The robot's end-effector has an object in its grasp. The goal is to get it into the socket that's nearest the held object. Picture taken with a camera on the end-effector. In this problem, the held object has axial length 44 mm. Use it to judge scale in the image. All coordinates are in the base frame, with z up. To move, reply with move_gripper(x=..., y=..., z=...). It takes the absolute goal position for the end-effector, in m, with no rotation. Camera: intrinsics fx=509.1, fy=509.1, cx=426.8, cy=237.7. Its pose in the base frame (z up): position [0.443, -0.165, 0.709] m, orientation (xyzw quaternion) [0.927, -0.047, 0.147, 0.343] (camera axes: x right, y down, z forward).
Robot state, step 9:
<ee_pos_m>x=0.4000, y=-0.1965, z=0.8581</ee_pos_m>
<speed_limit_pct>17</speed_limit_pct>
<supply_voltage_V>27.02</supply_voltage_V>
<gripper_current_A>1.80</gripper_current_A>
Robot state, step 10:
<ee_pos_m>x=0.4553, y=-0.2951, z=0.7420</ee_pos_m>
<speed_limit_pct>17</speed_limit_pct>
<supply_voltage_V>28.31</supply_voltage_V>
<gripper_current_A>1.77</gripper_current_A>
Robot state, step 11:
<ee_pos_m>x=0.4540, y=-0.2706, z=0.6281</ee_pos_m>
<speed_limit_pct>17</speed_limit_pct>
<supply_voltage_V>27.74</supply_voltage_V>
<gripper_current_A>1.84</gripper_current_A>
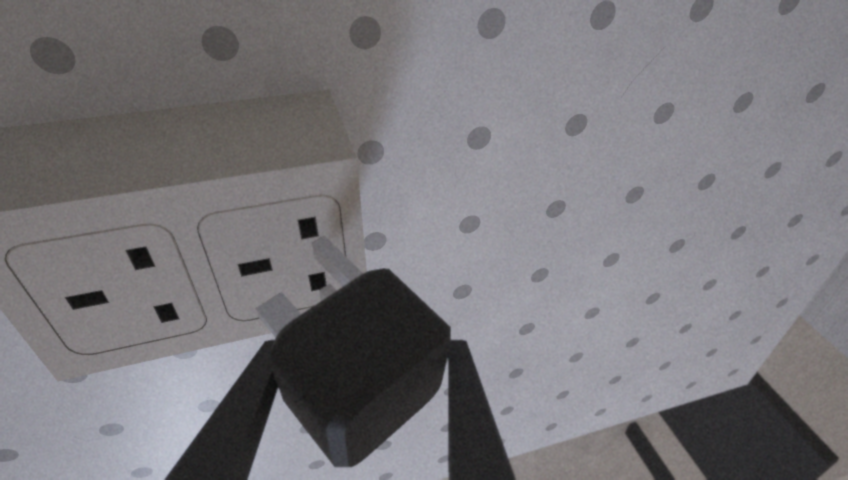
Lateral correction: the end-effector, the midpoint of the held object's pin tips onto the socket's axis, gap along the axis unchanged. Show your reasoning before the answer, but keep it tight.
Now at x=0.4540, y=-0.2706, z=0.6281
Move by x=-0.0022, y=-0.0033, z=0.0000
x: 0.4540 - 0.0022 = 0.4518
y: -0.2706 - 0.0033 = -0.2739
z: 0.6281 + 0.0000 = 0.6281
Answer: move_gripper(x=0.4518, y=-0.2739, z=0.6281)
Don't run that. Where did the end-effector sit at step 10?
x=0.4553, y=-0.2951, z=0.7420
